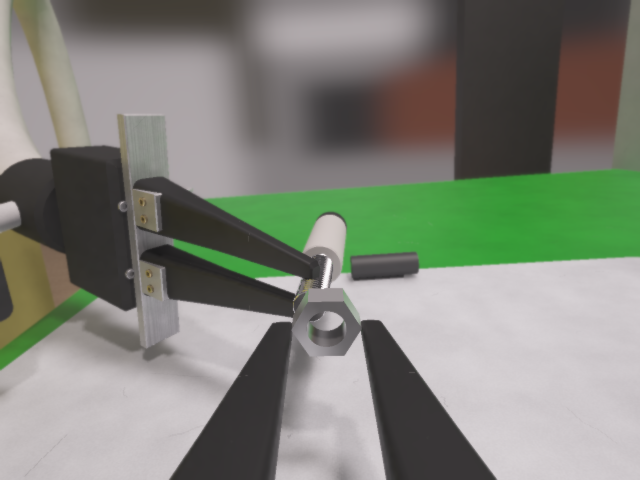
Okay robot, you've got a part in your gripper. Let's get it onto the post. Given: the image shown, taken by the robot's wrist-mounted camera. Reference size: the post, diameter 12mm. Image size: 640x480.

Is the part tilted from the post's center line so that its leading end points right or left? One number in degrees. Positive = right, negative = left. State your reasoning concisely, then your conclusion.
Leading end at (326, 314)
10 mm back along its center line: (326, 329)
If it were straight, that would be at (323, 328)
The difference has a component of 2.9 px right
At about 3.2 px/mm, that's 2.9 / 3.2 = 0.9 mm
Its rear end leans asin(0.9 / 10) = 5° that way, so its leading end points left
Final answer: -5
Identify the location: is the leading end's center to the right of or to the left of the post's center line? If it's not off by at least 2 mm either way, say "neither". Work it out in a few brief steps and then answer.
Leading end at (326, 314), post at (309, 307)
Gap along the axis ≈ 2.7 mm
Pushed straight on, it lands at (326, 310)
Its miss has a component of 17.9 px right
Scale that way ≈ 2.92 px/mm
Offset = 17.9 / 2.92 = 6.1 mm
Final answer: Right
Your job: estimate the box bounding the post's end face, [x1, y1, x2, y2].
[292, 291, 325, 322]
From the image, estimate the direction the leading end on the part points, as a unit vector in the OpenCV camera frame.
[0.00, -0.30, 0.95]
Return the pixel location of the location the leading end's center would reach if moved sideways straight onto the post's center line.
(308, 310)
